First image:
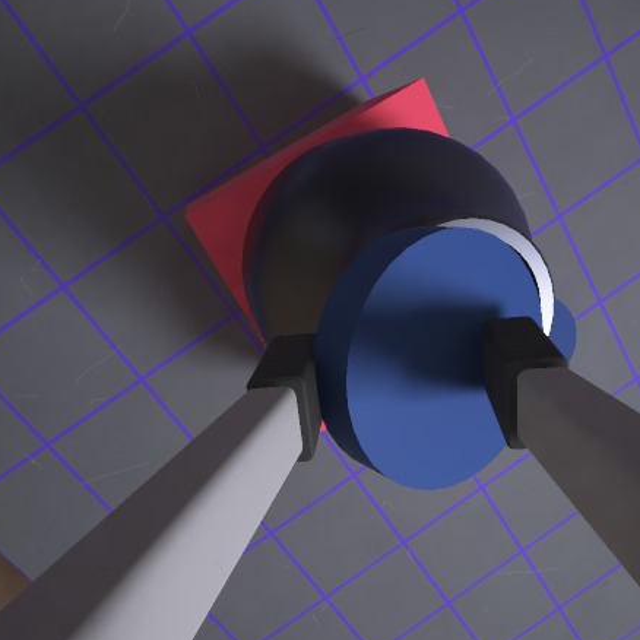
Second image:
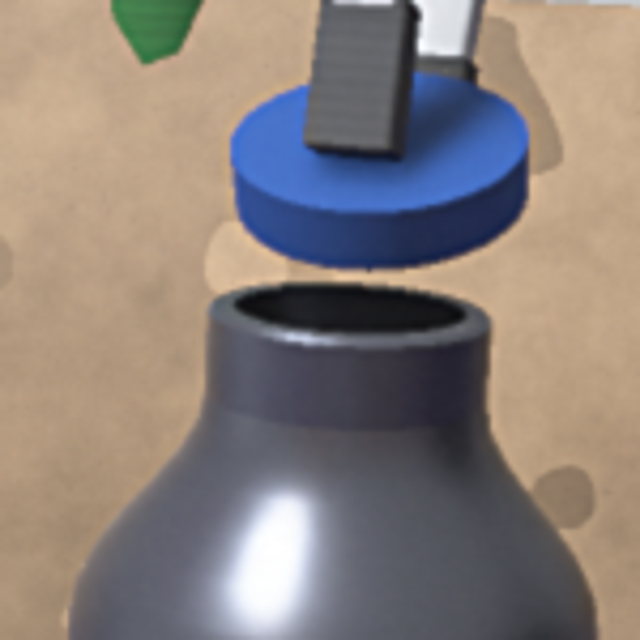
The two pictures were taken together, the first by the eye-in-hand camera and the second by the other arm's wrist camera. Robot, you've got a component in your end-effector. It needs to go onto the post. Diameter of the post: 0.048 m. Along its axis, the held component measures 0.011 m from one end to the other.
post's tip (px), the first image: (464, 318)
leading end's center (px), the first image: (416, 352)
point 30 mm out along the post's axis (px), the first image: (527, 351)
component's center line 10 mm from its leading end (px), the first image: (450, 361)
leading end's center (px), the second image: (382, 195)
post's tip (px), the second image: (350, 308)
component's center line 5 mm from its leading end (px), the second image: (381, 170)
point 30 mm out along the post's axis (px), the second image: (359, 129)
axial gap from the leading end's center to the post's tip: 16.7 mm
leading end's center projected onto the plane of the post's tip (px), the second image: (377, 289)
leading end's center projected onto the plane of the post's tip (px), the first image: (392, 333)
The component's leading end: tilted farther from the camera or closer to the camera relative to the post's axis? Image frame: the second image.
farther
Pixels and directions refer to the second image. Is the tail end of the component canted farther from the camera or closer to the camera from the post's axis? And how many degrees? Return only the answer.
21° closer
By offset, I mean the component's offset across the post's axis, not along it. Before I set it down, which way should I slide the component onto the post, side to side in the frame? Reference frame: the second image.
Left
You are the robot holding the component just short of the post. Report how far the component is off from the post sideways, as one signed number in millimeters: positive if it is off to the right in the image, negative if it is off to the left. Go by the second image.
+4.5 mm
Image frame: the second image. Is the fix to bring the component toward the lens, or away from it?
Toward the lens, 17.4 mm.
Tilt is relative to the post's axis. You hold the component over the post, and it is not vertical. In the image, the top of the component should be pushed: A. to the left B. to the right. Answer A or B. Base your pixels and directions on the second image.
B
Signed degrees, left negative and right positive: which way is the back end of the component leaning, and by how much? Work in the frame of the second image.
-5°
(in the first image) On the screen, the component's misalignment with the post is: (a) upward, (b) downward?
(b) downward
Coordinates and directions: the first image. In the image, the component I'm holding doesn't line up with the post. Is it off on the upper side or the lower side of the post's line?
lower
